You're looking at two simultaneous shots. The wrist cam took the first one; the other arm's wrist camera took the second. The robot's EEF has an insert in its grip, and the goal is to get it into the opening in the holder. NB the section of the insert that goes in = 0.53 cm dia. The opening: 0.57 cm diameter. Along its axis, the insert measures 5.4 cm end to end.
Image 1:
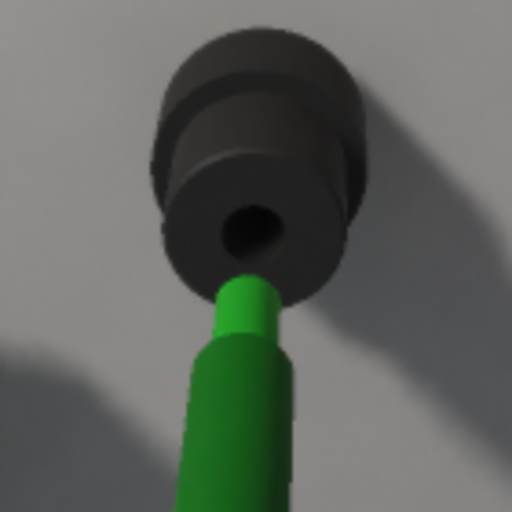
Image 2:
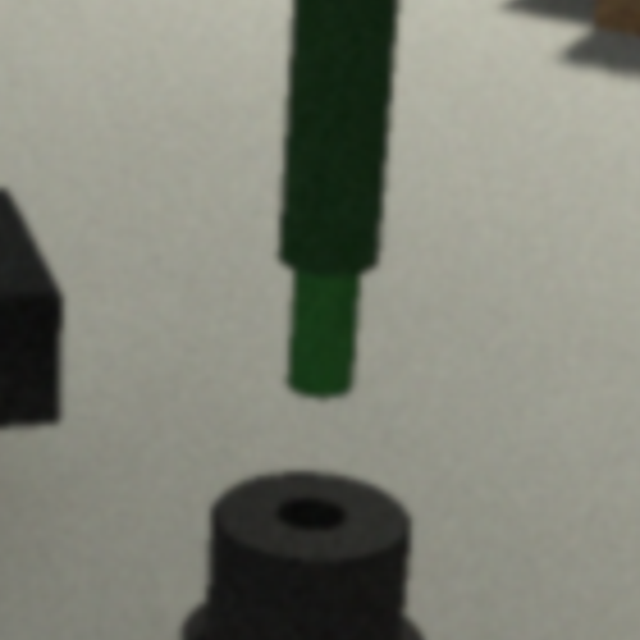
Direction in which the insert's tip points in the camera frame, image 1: [0.08, -0.58, 0.81]
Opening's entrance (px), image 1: [253, 235]
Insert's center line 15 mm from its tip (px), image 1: [240, 405]
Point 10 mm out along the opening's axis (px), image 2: [318, 404]
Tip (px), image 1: [248, 302]
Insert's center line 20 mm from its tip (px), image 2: [335, 150]
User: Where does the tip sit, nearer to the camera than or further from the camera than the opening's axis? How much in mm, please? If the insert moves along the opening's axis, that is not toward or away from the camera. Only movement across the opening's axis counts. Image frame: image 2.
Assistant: 0.0 mm
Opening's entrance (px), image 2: [311, 514]
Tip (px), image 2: [319, 385]
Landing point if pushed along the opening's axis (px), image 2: [311, 514]
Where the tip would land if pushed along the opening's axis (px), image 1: [253, 235]
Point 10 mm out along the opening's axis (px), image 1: [249, 292]
